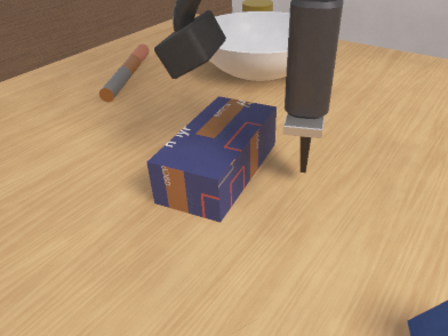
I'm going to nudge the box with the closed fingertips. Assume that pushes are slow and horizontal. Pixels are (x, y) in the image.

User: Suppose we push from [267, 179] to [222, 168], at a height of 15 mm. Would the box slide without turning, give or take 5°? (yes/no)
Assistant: no
